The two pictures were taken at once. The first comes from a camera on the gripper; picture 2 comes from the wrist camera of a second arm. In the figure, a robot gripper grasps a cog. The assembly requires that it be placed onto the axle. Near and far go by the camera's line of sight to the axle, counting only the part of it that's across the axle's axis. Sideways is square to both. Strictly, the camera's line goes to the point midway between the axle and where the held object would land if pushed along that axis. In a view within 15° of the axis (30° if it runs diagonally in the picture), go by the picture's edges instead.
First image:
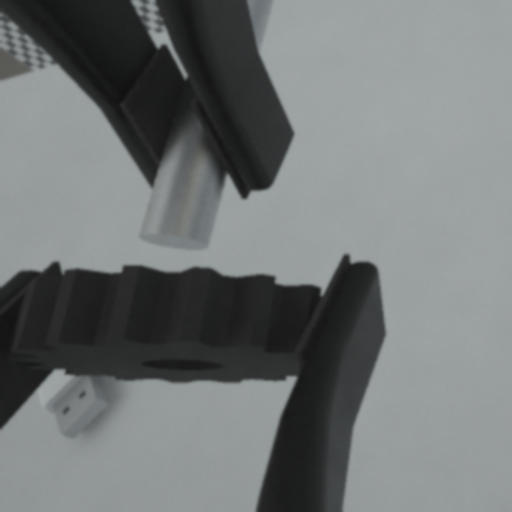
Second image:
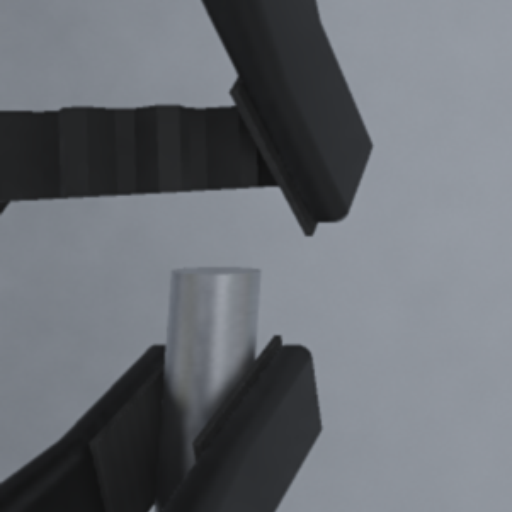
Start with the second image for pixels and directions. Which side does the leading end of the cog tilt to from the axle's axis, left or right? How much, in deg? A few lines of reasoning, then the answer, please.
Leading end at (137, 194)
10 mm back along its center line: (134, 95)
If it were straight, that would be at (144, 95)
The difference has a component of 10.2 px left
At about 11.26 px/mm, that's 10.2 / 11.26 = 0.9 mm
Its tail end leans asin(0.9 / 10) = 5° that way, so its leading end points right
Answer: right, 5 deg
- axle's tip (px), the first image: (174, 242)
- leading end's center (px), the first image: (195, 300)
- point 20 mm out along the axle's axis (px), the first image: (127, 406)
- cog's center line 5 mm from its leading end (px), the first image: (187, 342)
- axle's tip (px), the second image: (217, 270)
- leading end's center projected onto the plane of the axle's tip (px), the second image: (132, 271)
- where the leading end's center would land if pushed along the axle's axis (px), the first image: (211, 238)

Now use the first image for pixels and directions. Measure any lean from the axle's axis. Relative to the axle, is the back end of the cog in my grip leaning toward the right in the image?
Yes

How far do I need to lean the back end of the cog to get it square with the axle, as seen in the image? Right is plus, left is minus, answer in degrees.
-4°

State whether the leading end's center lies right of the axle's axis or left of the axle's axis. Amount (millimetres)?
right, 4.2 mm

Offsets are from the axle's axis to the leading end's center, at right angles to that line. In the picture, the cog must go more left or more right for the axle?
More left

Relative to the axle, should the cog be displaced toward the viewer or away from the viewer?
Away from the viewer
